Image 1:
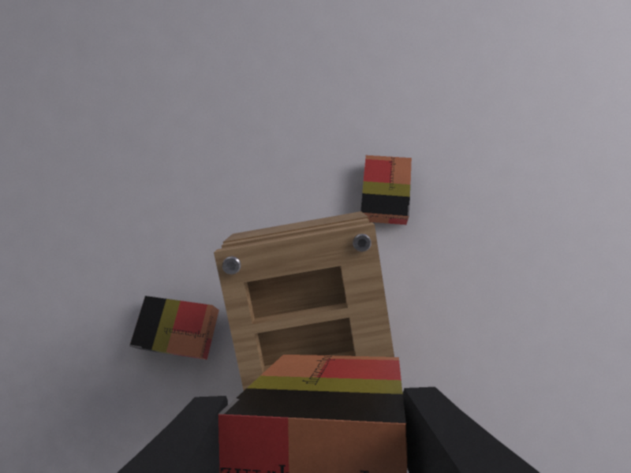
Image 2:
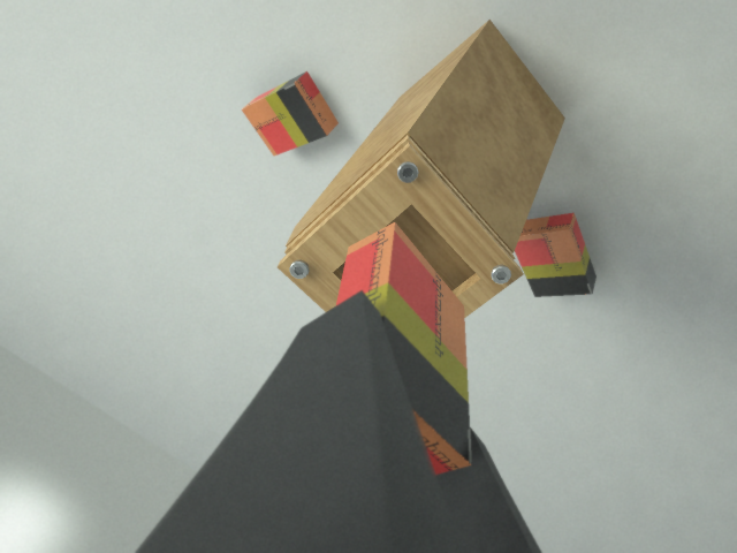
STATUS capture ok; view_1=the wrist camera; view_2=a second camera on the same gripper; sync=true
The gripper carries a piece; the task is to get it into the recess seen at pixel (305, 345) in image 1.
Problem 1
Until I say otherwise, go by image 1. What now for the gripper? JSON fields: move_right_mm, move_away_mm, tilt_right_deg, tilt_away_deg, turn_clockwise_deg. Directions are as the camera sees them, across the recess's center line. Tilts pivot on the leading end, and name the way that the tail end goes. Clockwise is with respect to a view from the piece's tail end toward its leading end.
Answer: {"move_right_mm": -10.4, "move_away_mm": 1.8, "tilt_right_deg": 10, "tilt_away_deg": 13, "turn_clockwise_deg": -8}
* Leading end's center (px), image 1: [340, 381]
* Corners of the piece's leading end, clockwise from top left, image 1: [283, 354], [398, 357], [400, 410], [284, 404]
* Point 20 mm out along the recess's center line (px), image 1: [305, 372]
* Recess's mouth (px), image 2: [428, 257]
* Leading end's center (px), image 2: [408, 277]
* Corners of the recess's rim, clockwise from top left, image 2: [374, 236], [411, 204], [480, 278], [444, 306]
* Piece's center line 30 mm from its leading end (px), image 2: [402, 364]
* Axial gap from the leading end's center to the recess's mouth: 30.7 mm
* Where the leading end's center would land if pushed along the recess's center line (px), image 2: [405, 236]
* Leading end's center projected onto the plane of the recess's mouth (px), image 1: [333, 339]
